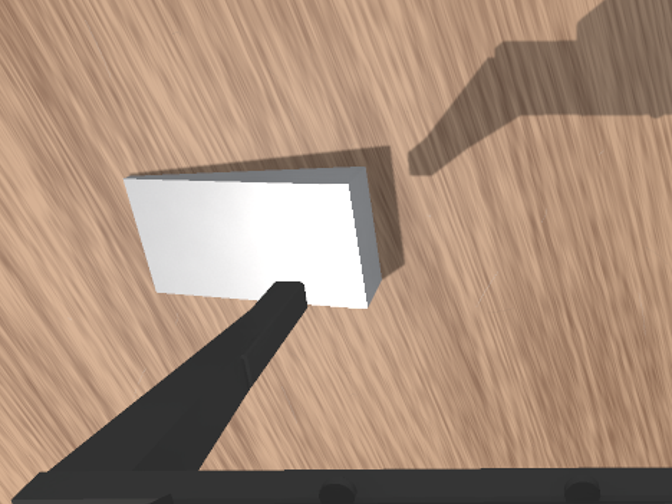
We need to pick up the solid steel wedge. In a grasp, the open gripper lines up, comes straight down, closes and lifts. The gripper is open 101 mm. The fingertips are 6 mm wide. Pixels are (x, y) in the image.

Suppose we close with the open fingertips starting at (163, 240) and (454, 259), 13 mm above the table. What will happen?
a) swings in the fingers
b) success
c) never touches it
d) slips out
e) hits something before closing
d
